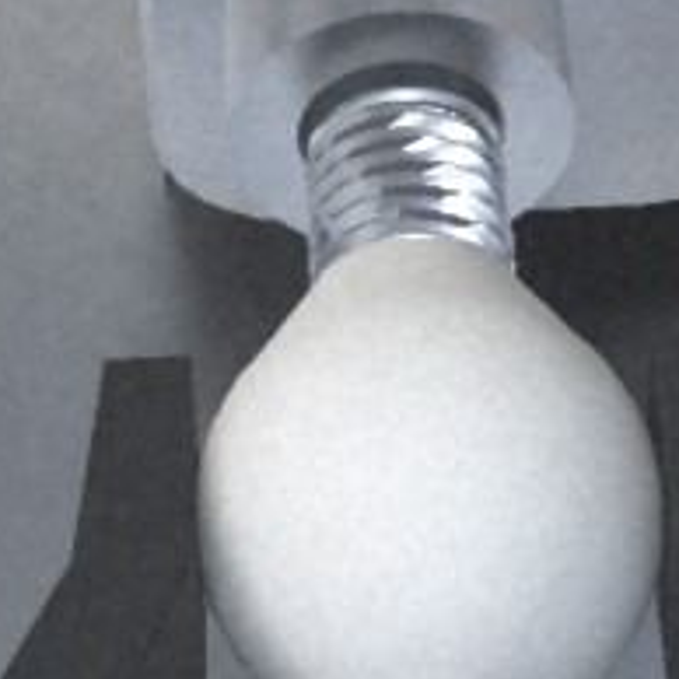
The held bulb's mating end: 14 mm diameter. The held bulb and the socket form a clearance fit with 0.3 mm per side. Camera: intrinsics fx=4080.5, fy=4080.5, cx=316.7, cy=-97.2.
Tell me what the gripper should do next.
It's lined up and straight, so push it straight in.
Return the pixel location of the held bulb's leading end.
[404, 150]
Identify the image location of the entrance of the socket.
[401, 134]
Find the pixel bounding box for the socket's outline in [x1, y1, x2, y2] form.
[297, 61, 505, 204]
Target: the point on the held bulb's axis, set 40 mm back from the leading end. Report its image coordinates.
[436, 626]
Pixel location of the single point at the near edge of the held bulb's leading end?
[399, 83]
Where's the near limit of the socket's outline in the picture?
[396, 61]
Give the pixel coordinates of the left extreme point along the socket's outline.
[297, 141]
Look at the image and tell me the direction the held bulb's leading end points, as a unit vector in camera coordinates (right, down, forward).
[-0.03, -0.70, 0.72]
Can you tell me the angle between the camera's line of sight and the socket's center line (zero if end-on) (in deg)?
47°
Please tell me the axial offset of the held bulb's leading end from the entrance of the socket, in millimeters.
1.6 mm
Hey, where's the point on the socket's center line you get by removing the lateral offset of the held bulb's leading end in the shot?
[402, 150]
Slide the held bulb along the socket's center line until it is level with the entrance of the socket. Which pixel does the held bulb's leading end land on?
[403, 133]
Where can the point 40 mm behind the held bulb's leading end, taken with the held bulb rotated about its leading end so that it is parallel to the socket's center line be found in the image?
[436, 624]
